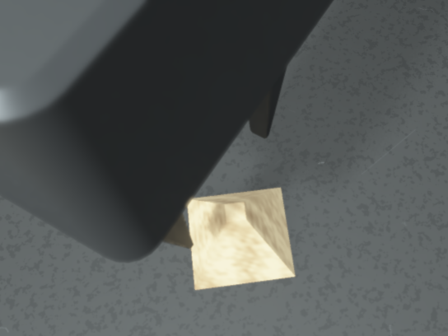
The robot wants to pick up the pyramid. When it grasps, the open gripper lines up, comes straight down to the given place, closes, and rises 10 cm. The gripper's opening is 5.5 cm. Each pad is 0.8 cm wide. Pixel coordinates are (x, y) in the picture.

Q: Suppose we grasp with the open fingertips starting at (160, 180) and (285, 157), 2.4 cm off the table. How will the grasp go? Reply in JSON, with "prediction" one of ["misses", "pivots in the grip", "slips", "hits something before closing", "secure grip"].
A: {"prediction": "misses"}
